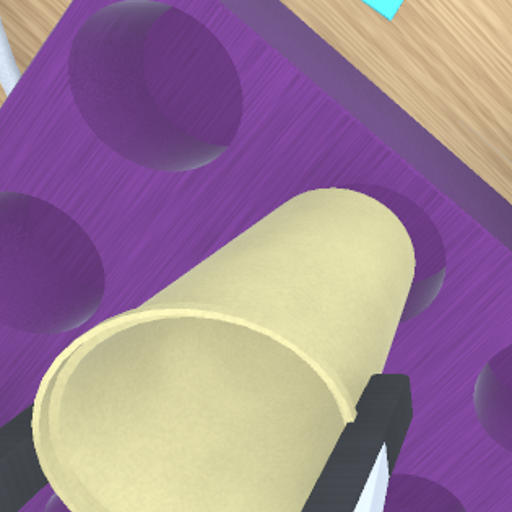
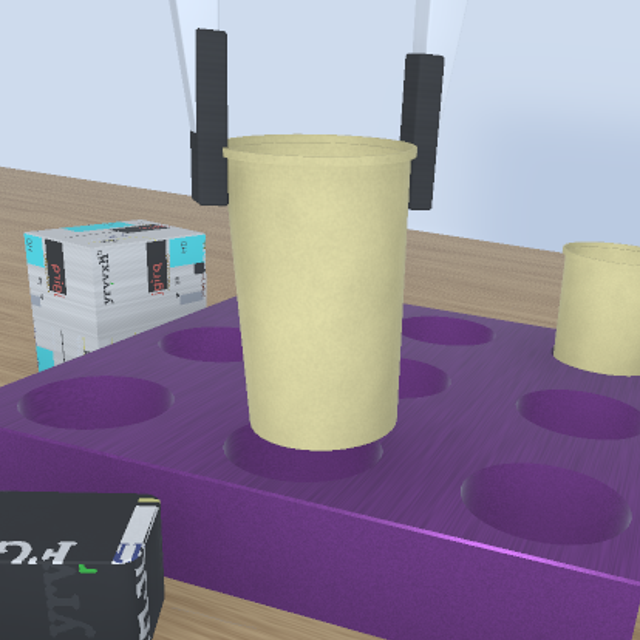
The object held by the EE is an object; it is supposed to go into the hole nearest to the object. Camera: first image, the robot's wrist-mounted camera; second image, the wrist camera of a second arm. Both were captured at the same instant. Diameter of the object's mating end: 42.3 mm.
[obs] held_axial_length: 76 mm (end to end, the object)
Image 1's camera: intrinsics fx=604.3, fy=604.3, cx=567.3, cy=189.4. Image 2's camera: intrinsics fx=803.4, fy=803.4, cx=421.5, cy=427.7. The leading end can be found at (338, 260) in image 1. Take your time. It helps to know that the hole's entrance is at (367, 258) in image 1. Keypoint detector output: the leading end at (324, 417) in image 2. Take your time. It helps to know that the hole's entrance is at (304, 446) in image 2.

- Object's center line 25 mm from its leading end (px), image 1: (307, 301)
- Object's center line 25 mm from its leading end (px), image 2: (322, 336)
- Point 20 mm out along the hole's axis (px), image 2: (306, 383)
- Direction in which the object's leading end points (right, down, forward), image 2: [-0.03, 0.90, 0.43]
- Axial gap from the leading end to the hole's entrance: 10.6 mm
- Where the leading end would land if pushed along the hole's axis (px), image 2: (322, 450)
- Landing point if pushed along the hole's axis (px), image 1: (351, 245)
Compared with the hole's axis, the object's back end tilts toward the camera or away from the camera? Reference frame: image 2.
Toward
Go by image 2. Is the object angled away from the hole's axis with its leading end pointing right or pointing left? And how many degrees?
Right, 3.4 degrees
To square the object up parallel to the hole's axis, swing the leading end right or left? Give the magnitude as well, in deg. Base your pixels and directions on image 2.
Left, 3.4 degrees
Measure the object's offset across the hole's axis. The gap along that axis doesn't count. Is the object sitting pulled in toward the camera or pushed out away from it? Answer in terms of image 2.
Pulled in toward the camera, 2.5 mm.
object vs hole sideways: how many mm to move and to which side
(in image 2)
5.6 mm, left
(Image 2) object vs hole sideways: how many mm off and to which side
5.6 mm, right
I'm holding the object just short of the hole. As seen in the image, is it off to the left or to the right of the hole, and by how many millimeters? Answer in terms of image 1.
To the left, 4.4 mm
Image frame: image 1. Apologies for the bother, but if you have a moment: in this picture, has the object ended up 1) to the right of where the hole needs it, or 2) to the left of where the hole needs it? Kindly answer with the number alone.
2
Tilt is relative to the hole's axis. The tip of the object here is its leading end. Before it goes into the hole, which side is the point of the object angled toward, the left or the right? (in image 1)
It's angled toward the left.
